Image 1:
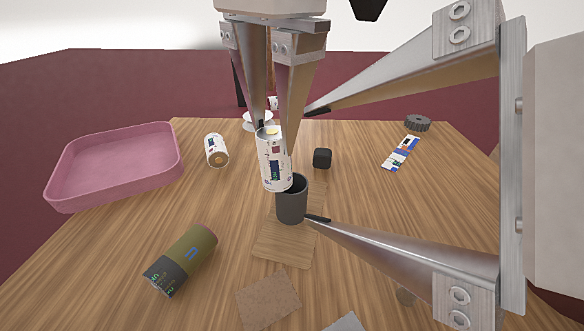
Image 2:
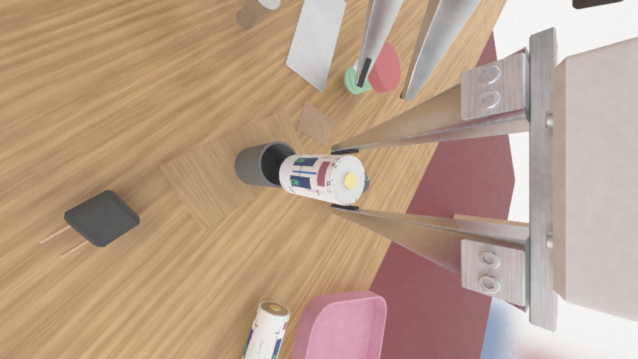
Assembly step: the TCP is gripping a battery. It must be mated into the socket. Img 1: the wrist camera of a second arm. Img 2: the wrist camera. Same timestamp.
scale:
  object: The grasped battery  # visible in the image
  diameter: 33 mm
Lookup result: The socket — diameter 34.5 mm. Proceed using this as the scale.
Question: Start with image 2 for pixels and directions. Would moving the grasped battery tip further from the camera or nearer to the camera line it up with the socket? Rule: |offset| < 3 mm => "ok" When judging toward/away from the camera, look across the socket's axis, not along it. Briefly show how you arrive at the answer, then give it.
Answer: Image 2: tip at (295, 174), socket at (280, 164)
Image 1: tip at (277, 182), socket at (291, 182)
Let g be the gap along the axis, d the offset away from image 2's camera, and s the offset downward in image 2
s ≈ 8.6 mm
In image 2 it looks 12.3 mm out along the axis: 0.51 g + 0.86 d - 0.04 s = 12.3
In image 1 it looks 0.1 mm out along the axis: 0.73 g - 0.5 d + 0.46 s = 0.1
Solving: g = 3.4 mm, d = 12.7 mm
Answer: nearer
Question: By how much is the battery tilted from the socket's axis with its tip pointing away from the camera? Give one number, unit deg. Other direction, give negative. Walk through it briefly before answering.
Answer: Tip at (295, 174)
50 mm back along its center line: (337, 179)
If it were straight, that would be at (337, 174)
The difference has a component of 0.0 px nearer to the camera
At about 1.03 px/mm, that's 0.0 / 1.03 = 0.0 mm
Its rear end leans asin(0.0 / 50) = 0° that way
Answer: 0
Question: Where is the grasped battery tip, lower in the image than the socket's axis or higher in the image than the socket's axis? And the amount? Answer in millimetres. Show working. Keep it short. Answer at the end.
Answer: Tip at (295, 174), socket at (280, 164)
Gap along the axis ≈ 3.5 mm
Pushed straight in, it lands at (293, 174)
Its miss has a component of 10.2 px toward the bottom of the picture
Scale that way ≈ 1.18 px/mm
Offset = 10.2 / 1.18 = 8.6 mm
Answer: 8.6 mm lower
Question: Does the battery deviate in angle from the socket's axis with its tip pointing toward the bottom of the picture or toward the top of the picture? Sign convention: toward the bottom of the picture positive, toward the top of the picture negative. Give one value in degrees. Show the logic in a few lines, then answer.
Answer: Tip at (295, 174)
50 mm back along its center line: (337, 179)
If it were straight, that would be at (337, 174)
The difference has a component of 5.1 px toward the bottom of the picture
At about 1.46 px/mm, that's 5.1 / 1.46 = 3.5 mm
Its rear end leans asin(3.5 / 50) = 4° that way, so its tip points toward the top of the picture
Answer: -4
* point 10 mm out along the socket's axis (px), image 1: (291, 175)
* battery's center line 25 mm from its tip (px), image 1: (275, 163)
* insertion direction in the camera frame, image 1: [-0.01, 0.78, 0.62]
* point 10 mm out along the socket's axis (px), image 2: (286, 164)
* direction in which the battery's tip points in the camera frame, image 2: [-0.65, -0.09, 0.75]
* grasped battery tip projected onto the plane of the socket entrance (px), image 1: (277, 184)
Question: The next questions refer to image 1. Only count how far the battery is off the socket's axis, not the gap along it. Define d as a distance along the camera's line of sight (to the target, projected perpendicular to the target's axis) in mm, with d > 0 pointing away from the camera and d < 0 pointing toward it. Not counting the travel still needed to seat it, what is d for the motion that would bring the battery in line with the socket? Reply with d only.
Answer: 2.9
